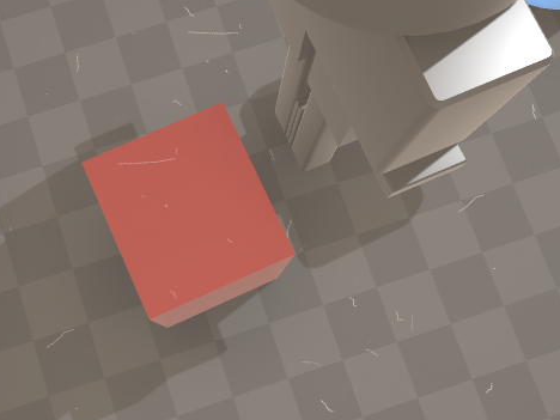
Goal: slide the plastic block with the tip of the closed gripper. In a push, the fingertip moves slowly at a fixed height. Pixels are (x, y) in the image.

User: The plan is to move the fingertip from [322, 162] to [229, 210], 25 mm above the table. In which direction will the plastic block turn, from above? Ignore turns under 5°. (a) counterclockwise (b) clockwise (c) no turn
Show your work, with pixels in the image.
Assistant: In the image, it goes mostly left.
The center of mass is at [191, 227].
The push's line passes through the center of mass.
Pushing left, through the center of mass, slides it with almost no turn.
Answer: c
